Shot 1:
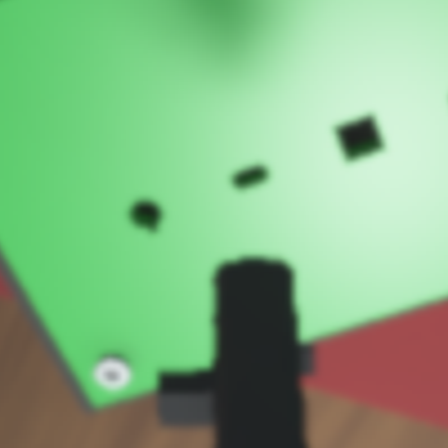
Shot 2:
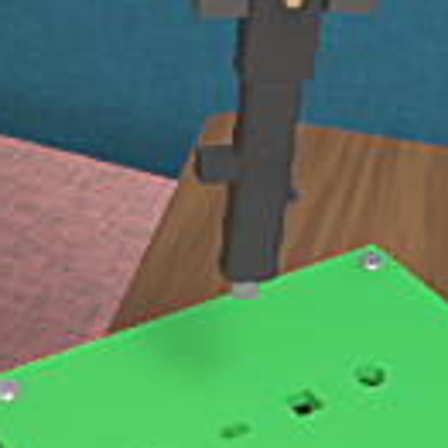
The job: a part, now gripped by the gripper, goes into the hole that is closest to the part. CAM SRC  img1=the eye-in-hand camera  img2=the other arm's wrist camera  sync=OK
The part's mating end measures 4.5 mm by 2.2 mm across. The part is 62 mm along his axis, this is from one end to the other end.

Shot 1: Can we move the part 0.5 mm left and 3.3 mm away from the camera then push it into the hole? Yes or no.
No. Turn the part 20° counterclockwise, as seen from its tail end. Then make that move, and push it straight in.
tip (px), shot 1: [252, 262]
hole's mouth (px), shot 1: [250, 177]
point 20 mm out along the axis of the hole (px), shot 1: [248, 263]
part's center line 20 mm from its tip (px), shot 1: [257, 369]
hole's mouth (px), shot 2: [234, 430]
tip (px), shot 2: [244, 296]
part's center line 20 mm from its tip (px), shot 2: [258, 187]
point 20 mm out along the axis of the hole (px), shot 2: [242, 334]
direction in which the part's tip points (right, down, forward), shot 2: [-0.09, 0.85, 0.51]
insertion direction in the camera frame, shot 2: [-0.06, 0.85, 0.53]
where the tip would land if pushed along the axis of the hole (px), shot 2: [233, 417]
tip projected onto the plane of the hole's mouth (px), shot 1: [255, 153]

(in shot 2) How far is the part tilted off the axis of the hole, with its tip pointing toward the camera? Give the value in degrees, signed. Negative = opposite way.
1

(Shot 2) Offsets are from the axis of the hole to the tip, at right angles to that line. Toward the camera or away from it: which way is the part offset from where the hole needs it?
Away

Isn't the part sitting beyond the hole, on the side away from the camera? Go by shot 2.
Yes
